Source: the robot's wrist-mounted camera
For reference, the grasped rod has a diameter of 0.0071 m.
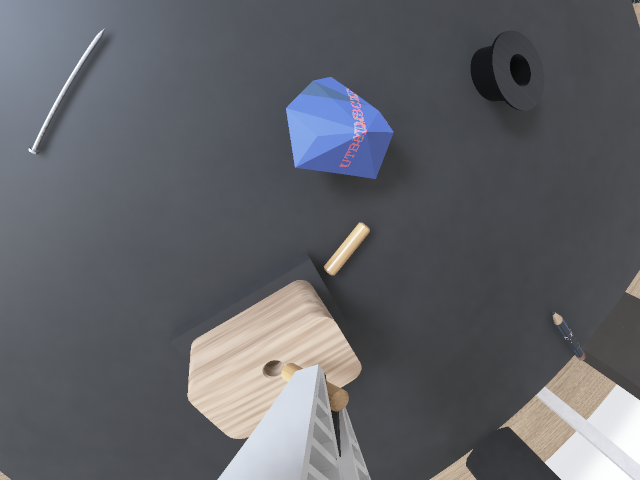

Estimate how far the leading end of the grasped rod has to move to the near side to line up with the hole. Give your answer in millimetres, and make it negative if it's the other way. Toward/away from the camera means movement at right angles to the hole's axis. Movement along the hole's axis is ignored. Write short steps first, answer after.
Tip at (288, 371), hole at (274, 369)
Gap along the axis ≈ 9.7 mm
Pushed straight in, it lands at (283, 356)
Its miss has a component of 10.9 px to the near side
Scale that way ≈ 1.98 px/mm
Offset = 10.9 / 1.98 = 5.5 mm
Answer: -5.5
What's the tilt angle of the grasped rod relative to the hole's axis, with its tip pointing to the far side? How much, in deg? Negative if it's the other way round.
+11
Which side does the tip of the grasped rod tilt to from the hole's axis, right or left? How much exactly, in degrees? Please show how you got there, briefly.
Tip at (288, 371)
20 mm back along its center line: (321, 390)
If it were straight, that would be at (301, 408)
The difference has a component of 24.6 px right
At about 3.16 px/mm, that's 24.6 / 3.16 = 7.8 mm
Its back end leans asin(7.8 / 20) = 23° that way, so its tip points left
Answer: Left, 23 deg
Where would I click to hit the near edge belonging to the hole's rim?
(272, 361)
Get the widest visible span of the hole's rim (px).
21 px
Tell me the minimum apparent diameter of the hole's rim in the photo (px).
16 px
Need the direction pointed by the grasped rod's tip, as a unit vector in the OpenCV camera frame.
[-0.59, 0.00, 0.80]
